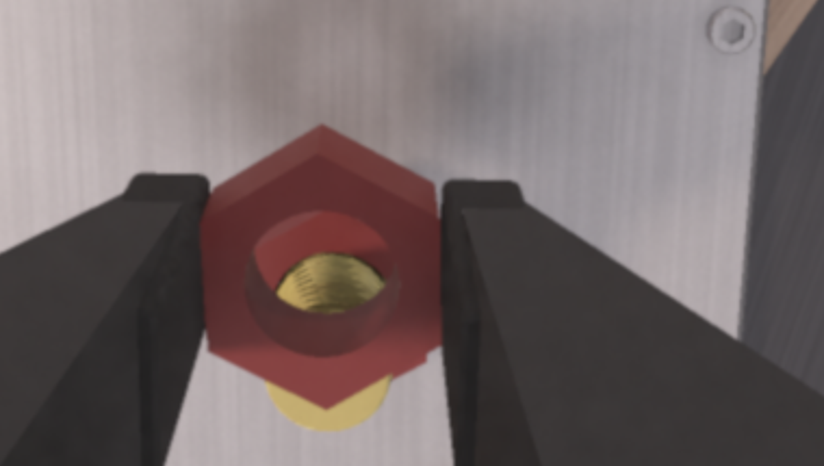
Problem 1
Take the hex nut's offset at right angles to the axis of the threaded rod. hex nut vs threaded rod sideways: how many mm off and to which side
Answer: 2 mm, left

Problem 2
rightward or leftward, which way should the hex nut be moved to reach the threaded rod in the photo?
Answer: rightward

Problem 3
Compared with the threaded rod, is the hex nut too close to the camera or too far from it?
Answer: Too close
